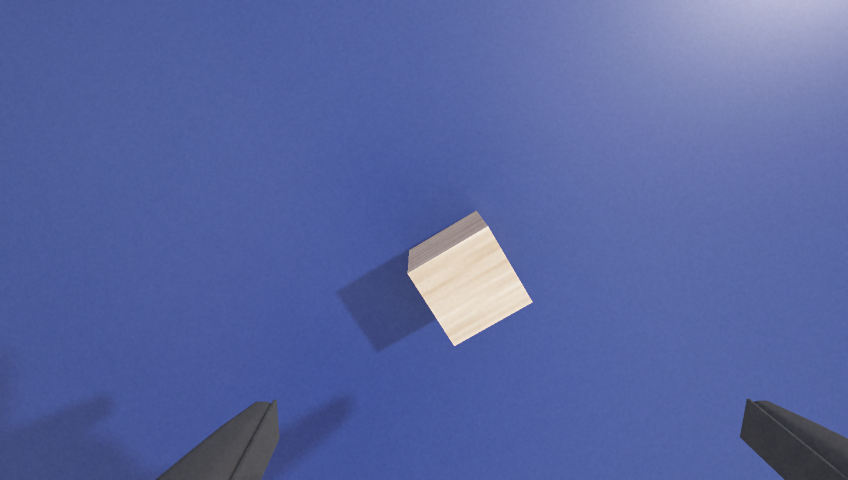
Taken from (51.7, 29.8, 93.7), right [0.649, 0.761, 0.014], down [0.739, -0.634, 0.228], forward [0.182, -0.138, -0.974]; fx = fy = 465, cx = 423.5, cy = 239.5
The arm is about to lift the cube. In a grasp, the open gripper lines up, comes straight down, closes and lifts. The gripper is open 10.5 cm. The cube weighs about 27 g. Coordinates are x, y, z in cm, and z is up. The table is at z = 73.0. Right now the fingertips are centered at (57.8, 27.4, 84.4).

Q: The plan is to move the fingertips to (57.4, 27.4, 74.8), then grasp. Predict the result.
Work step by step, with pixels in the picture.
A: Open fingertips: (337, 274) and (584, 274)
Their height above the table: 1.8 cm
Way in: clear.
The fingers overlap it by 1.8 cm from their tips.
Width at the pads: 4.6 cm
Once gripped, the pads press on it about 15° from head-on.
Weight: about 27 g
Center of mass: (466, 274), 0.0 cm horizontally from the middle of where it's gripped
The pads can hold that.
Answer: It's held firmly, and lifts cleanly.

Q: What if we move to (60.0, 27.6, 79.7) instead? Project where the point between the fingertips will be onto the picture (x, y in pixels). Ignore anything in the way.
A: (530, 374)

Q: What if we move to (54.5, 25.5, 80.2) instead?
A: (369, 297)
